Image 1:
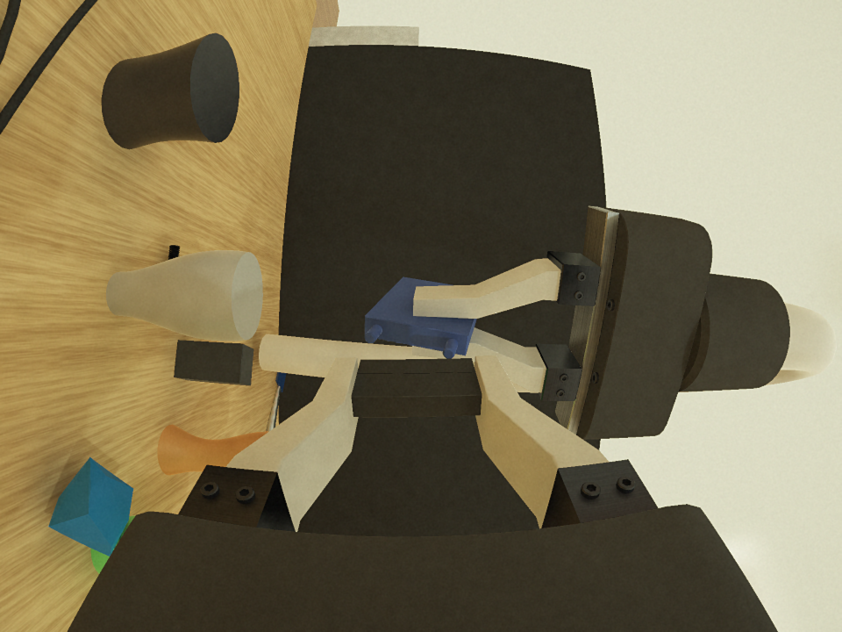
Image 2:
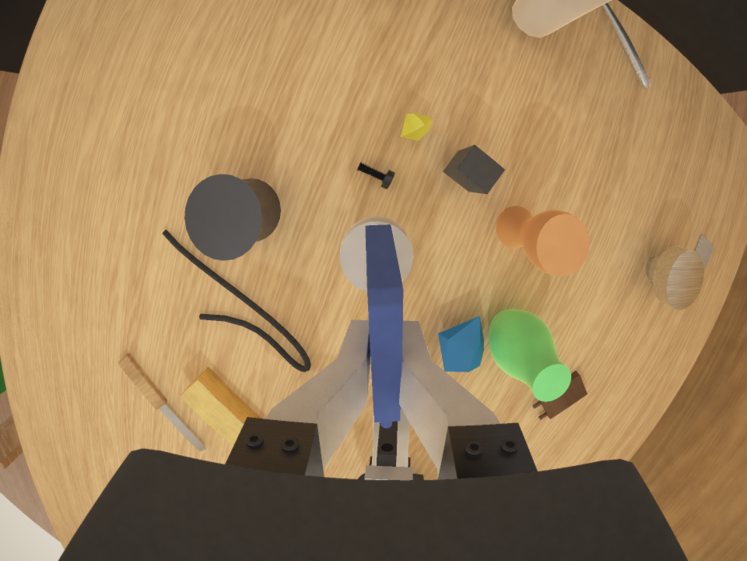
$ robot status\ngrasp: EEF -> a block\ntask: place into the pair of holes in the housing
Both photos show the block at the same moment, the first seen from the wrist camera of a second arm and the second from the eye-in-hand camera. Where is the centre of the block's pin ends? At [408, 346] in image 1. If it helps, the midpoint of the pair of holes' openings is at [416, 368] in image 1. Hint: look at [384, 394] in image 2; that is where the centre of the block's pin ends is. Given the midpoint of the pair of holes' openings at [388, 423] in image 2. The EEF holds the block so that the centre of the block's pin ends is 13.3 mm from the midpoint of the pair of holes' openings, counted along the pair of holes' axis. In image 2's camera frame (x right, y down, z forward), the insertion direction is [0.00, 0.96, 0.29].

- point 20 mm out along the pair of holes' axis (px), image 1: [415, 344]
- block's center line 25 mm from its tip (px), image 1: [423, 321]
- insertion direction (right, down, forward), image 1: [0.01, 0.36, -0.93]
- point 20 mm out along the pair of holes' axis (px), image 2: [390, 385]
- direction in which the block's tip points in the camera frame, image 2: [0.04, 0.85, 0.52]
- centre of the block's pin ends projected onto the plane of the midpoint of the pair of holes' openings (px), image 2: [383, 418]
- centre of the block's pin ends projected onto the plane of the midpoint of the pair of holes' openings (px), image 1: [407, 362]

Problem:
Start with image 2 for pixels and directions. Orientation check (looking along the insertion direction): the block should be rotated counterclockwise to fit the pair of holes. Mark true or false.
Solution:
False

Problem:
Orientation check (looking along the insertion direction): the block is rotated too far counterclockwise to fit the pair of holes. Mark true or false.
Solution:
True

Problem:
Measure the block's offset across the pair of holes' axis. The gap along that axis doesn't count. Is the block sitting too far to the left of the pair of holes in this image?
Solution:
Yes

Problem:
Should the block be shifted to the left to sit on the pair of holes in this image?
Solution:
No

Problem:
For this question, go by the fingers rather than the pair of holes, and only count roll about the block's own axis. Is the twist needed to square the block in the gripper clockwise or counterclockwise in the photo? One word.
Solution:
clockwise

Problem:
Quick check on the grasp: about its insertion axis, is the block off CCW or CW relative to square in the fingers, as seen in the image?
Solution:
CCW

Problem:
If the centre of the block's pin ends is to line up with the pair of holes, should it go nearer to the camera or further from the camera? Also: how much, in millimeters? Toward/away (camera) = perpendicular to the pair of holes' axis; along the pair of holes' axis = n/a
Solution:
nearer, 3 mm

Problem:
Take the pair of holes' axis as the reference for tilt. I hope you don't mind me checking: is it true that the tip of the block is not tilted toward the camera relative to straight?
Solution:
Yes

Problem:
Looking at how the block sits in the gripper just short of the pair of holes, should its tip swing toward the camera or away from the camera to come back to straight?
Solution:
Its tip should swing 15° toward the camera.

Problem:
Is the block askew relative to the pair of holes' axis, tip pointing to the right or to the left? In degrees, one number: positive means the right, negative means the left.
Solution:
1

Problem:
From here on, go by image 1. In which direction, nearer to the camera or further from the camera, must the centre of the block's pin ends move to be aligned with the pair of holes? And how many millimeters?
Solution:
further, 2 mm
